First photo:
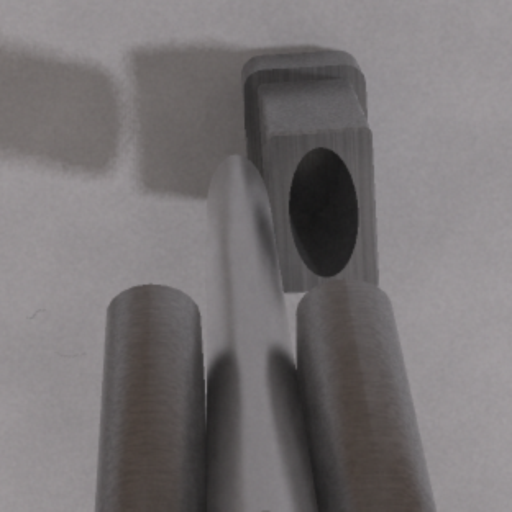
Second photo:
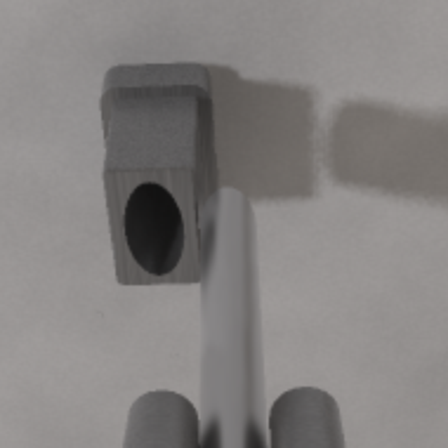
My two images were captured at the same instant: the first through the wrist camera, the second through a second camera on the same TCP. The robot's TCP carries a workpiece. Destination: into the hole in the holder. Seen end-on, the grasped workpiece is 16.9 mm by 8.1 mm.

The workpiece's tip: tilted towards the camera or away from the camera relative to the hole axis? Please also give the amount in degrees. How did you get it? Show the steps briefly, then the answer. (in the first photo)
If it were straight, the workpiece would be seen about 25° from end-on
It's seen about 21° from end-on
Its rear end leans 25 - 21 = 4° towards the camera, so its tip points away from the camera
Final answer: Away, 4°
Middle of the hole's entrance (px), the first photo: (323, 213)
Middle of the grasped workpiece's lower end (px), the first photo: (238, 220)
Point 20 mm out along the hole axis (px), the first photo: (345, 293)
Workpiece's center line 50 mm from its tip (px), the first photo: (256, 445)
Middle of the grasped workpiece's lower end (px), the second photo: (228, 231)
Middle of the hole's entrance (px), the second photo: (154, 230)
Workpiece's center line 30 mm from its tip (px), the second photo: (232, 392)
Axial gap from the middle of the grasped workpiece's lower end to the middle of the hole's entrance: 0.8 mm
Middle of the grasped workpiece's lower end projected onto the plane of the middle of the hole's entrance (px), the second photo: (228, 227)
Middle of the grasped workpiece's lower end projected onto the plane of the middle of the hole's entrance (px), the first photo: (238, 217)
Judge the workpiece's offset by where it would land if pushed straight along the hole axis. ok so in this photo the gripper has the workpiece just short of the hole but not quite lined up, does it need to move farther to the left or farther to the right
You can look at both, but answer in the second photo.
farther to the left
